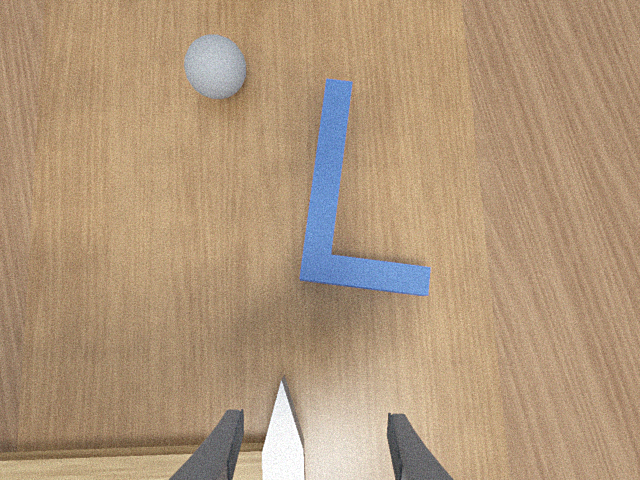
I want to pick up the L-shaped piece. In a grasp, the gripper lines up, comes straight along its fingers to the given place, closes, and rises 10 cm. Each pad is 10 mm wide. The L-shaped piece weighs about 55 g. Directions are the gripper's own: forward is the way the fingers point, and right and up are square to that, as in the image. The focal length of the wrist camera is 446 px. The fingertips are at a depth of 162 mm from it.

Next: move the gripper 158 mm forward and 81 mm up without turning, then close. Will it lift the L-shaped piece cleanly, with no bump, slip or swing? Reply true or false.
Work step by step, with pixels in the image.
Open fingertips: (282, 155) and (361, 156)
Their height above the table: 23 mm
Way in: clear.
Between the pads: nothing. They close 5 mm short of it.
Answer: false

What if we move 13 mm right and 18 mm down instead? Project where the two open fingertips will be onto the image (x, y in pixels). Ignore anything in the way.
(280, 461) and (419, 464)

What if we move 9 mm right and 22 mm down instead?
(269, 469) and (407, 473)

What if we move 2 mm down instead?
(244, 425) and (386, 429)

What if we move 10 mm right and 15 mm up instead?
(271, 383) and (418, 387)

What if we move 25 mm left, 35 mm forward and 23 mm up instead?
(197, 317) and (320, 320)

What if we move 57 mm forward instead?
(263, 342) and (371, 345)
